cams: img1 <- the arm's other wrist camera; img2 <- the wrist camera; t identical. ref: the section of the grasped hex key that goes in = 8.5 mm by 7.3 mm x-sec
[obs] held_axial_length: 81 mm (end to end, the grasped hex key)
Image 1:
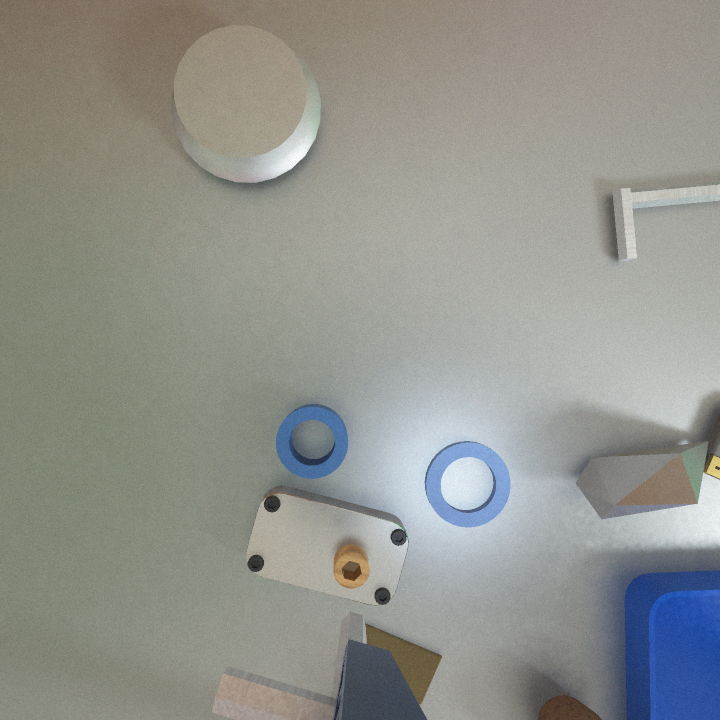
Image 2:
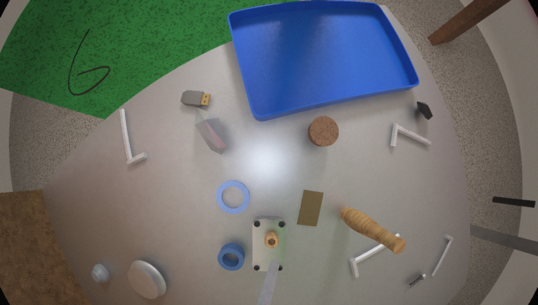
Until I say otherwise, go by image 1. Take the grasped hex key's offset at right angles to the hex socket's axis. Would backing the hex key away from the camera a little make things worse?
Yes
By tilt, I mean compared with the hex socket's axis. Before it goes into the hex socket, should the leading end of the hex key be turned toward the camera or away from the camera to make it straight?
toward
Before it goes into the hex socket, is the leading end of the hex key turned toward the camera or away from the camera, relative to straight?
away
